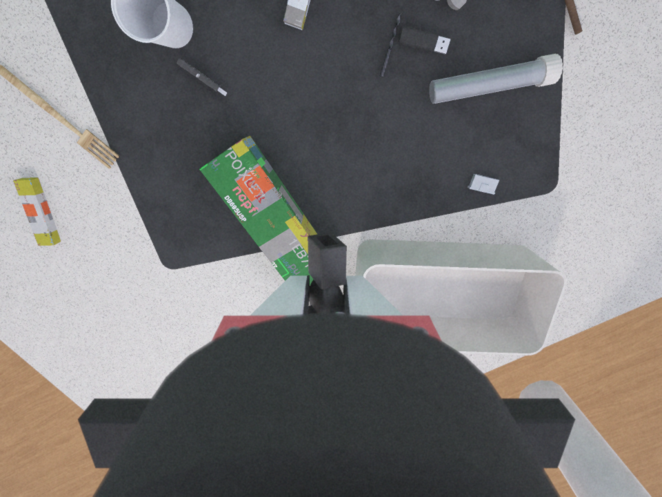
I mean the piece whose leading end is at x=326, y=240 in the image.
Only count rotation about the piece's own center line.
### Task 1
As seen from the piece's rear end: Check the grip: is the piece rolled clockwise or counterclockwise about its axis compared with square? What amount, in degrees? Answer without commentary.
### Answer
21 degrees clockwise

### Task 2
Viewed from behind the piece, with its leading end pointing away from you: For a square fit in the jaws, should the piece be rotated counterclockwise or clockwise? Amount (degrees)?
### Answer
21 degrees counterclockwise
